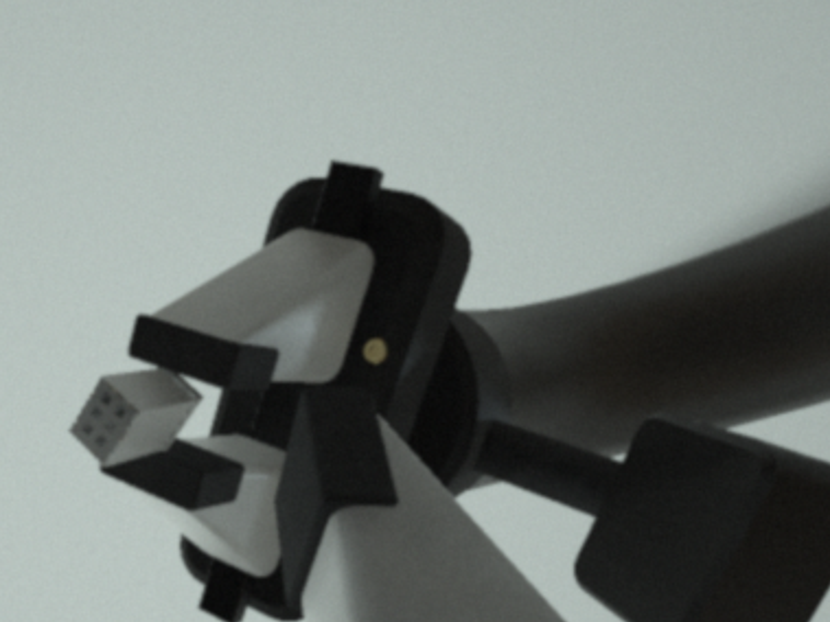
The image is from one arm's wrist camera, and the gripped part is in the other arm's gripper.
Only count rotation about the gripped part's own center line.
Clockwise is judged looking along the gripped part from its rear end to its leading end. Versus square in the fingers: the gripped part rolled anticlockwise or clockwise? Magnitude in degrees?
Anticlockwise, 23 degrees
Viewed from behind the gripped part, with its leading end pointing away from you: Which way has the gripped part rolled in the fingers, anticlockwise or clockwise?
Anticlockwise
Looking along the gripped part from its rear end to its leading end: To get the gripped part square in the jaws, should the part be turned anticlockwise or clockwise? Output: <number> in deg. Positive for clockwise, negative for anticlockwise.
23
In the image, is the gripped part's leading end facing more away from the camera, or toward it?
Toward
